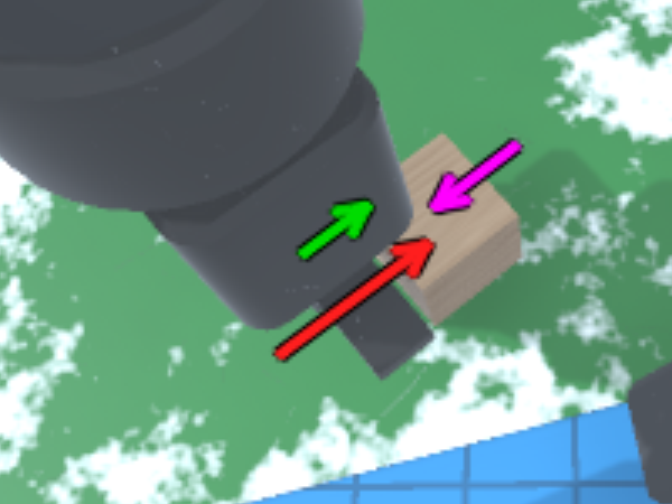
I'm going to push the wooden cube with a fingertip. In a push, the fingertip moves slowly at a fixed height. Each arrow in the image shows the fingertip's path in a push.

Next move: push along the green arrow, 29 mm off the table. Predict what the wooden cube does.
It slides, and turns clockwise by about 10° (seen from above).
